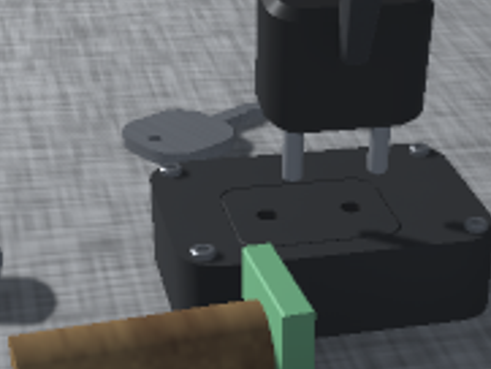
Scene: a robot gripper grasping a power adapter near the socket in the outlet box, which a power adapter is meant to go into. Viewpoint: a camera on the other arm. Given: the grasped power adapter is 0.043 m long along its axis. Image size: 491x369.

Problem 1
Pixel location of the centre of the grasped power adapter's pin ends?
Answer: [334, 173]

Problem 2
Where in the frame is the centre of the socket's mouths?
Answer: [309, 211]

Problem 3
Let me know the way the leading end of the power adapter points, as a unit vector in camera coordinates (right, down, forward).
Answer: [-0.10, 0.73, 0.68]

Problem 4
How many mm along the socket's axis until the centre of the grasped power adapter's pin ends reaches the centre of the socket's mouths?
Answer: 9.8 mm

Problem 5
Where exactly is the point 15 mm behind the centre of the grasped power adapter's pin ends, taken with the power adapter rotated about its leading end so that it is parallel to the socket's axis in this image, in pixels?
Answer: [336, 108]

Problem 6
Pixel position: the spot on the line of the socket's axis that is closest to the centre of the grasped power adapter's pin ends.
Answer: [310, 170]

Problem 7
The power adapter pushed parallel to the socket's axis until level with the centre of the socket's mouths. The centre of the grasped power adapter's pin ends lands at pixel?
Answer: [333, 214]

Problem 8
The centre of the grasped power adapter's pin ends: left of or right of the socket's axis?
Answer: right

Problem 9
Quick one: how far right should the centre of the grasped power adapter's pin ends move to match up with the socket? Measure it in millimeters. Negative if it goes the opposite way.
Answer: -5.4

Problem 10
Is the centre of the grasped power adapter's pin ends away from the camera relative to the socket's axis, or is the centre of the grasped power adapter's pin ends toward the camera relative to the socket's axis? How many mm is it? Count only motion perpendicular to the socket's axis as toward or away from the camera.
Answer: 1.3 mm toward

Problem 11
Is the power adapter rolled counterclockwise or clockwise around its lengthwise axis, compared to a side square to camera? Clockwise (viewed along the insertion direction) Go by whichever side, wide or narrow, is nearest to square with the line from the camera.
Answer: counterclockwise

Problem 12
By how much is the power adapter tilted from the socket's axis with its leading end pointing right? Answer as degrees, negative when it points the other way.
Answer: -2

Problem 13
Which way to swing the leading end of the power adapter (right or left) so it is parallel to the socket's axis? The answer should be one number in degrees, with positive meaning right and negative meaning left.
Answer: 2

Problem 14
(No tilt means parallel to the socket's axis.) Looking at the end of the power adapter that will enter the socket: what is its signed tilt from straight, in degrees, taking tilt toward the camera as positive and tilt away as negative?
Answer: -7°

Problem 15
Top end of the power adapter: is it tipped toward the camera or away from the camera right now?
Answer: toward
